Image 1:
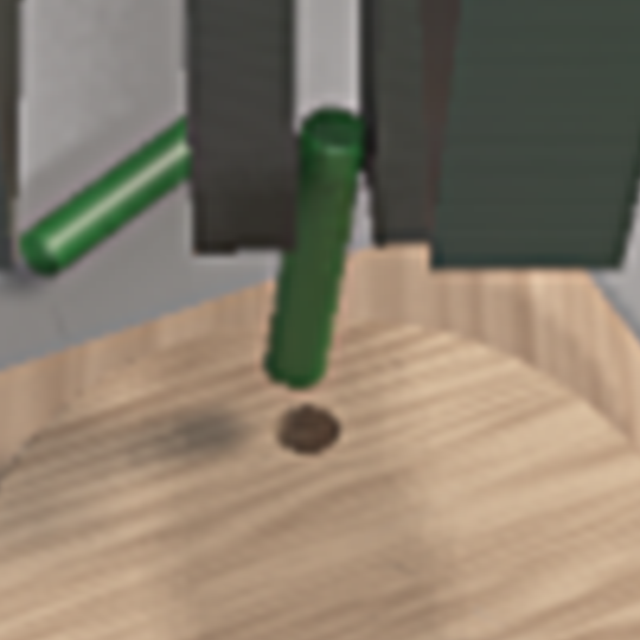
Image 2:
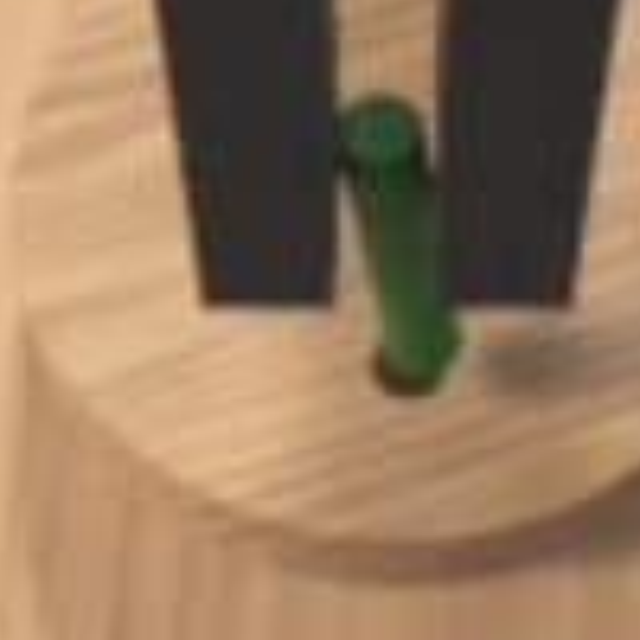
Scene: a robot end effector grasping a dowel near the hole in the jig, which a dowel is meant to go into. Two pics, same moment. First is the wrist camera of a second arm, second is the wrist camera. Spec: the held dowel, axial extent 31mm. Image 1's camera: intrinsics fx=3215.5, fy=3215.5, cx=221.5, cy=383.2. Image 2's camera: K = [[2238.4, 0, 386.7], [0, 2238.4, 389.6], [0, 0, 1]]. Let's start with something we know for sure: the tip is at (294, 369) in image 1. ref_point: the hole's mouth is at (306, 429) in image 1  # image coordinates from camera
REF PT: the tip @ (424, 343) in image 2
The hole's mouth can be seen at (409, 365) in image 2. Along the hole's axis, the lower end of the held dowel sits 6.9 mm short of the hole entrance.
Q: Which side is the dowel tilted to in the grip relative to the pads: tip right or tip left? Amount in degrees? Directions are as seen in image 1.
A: left, 6.6°
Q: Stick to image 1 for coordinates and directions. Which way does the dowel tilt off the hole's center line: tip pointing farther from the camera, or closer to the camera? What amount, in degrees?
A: closer, 0.3°
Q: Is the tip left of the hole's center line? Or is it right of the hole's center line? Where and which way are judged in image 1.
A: left
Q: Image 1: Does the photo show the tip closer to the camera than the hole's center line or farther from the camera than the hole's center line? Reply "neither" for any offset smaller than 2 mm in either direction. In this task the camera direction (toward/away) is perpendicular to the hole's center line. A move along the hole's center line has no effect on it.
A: neither
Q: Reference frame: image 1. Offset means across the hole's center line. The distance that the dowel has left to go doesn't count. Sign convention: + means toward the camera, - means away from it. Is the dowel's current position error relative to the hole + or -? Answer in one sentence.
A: The error is -.
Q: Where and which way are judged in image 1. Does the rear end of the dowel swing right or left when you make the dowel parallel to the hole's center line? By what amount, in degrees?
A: left, 6.6°
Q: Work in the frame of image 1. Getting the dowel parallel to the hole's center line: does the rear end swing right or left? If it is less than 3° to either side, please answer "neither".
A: left
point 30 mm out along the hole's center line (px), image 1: (308, 205)
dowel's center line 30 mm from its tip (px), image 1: (333, 138)
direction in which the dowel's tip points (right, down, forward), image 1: [-0.10, 0.68, 0.72]
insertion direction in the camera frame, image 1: [0.01, 0.69, 0.73]
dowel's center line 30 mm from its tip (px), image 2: (380, 140)
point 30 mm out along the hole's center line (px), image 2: (413, 173)
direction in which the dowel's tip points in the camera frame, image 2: [0.11, 0.44, 0.89]
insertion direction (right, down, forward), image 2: [0.00, 0.44, 0.90]
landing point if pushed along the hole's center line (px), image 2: (423, 382)
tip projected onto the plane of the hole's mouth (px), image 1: (294, 418)
